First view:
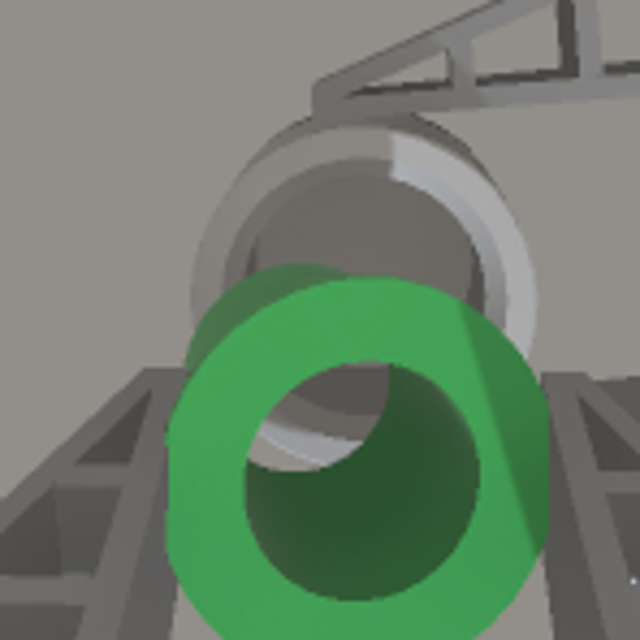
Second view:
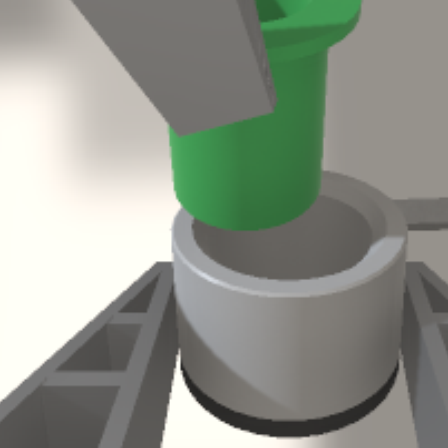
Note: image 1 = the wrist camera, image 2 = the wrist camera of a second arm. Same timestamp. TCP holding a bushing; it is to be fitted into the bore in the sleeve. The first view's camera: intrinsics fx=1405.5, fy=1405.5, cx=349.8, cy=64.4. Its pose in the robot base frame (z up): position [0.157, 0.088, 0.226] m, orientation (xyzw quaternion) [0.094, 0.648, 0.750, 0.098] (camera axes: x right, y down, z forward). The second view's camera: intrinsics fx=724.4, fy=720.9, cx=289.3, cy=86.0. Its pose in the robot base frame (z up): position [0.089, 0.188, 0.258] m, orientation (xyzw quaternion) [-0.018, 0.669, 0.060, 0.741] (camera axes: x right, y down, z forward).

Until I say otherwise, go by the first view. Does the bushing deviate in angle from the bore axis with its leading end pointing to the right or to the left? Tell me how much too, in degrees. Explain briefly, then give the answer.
Leading end at (299, 379)
30 mm back along its center line: (358, 473)
If it were straight, that would be at (279, 489)
The difference has a component of 78.0 px to the right
At about 13.04 px/mm, that's 78.0 / 13.04 = 6.0 mm
Its tail end leans asin(6.0 / 30) = 12° that way, so its leading end points to the left
Final answer: 12° left

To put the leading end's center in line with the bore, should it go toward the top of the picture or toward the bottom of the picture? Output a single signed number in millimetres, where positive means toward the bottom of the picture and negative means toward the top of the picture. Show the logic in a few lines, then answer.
Leading end at (299, 379), bore at (363, 300)
Gap along the axis ≈ 3.3 mm
Pushed straight in, it lands at (300, 369)
Its miss has a component of 69.7 px toward the bottom of the picture
Scale that way ≈ 9.88 px/mm
Offset = 69.7 / 9.88 = 7.1 mm
Final answer: -7.1

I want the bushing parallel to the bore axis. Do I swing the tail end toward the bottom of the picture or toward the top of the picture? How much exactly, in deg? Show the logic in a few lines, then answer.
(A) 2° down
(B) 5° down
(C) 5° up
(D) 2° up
Leading end at (299, 379)
30 mm back along its center line: (358, 473)
If it were straight, that would be at (279, 489)
The difference has a component of 14.3 px toward the top of the picture
At about 12.8 px/mm, that's 14.3 / 12.8 = 1.1 mm
Its tail end leans asin(1.1 / 30) = 2° that way, so its leading end points toward the bottom of the picture
Final answer: A

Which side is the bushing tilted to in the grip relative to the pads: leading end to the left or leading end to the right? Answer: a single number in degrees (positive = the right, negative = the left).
-11

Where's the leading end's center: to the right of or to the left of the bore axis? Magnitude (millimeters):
6.3 mm left

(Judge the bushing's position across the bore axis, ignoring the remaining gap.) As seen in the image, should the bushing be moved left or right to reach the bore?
Right

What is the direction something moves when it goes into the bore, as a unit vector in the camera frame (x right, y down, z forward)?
[0.01, -0.06, 1.00]

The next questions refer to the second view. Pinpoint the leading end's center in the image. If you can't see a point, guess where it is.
(247, 178)

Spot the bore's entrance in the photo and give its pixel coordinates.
(289, 221)

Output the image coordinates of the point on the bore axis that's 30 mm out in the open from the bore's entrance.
(288, 26)

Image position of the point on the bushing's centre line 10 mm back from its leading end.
(246, 127)

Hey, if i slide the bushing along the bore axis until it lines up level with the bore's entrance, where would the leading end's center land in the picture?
(248, 197)

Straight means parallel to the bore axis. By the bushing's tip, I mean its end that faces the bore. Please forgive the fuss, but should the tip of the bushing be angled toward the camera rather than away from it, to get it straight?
Yes

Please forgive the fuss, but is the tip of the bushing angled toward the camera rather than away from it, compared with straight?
No
